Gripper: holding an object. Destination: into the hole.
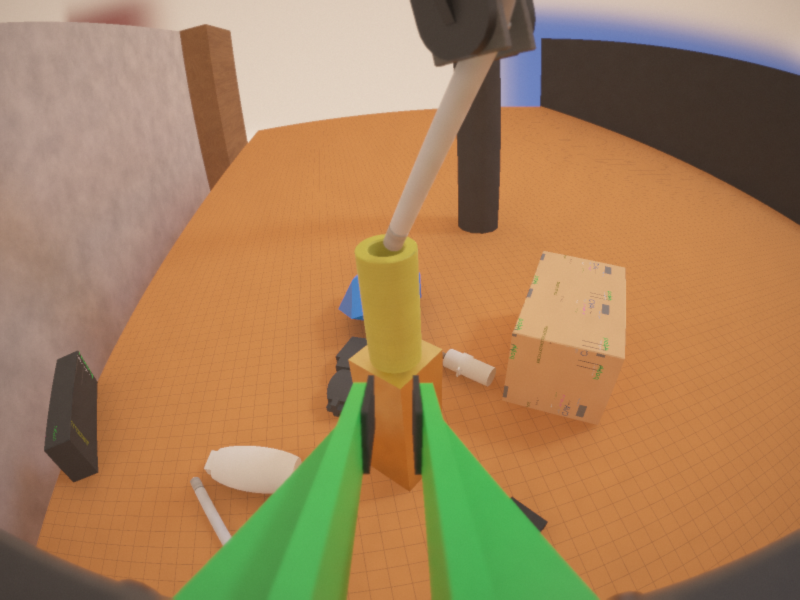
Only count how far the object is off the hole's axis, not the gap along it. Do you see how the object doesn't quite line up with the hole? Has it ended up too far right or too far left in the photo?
It's ended up too far right.
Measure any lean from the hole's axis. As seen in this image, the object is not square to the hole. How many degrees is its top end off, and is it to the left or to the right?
16.9 degrees, to the right
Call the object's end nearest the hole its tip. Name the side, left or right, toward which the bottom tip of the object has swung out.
left
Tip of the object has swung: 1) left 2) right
1
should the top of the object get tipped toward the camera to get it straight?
no
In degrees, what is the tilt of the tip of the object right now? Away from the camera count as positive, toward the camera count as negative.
+28.2°
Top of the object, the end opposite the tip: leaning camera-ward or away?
Camera-ward
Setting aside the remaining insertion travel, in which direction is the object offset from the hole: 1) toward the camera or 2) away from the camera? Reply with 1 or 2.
1
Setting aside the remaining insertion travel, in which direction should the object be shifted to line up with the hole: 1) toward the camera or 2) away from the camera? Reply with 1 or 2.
2
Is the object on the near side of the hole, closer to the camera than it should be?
Yes
